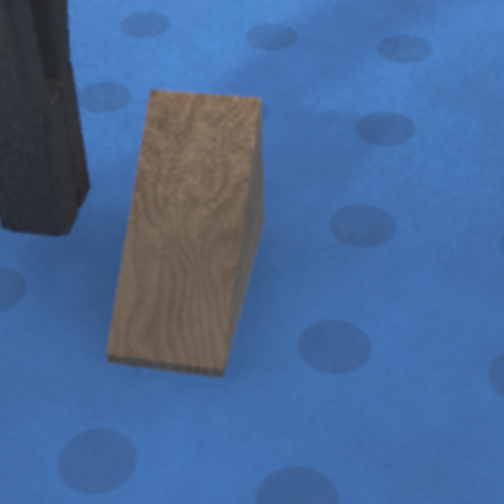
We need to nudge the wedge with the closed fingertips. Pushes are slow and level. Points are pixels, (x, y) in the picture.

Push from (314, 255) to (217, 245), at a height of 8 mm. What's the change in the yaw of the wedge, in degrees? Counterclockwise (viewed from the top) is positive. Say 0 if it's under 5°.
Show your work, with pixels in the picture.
In the picture, it goes mostly left.
The center of mass is at (194, 225). Projected to the push's height, it's at (196, 243).
The push's line passes through the center of mass.
Pushing left, through the center of mass, slides it with almost no turn.
Answer: 0
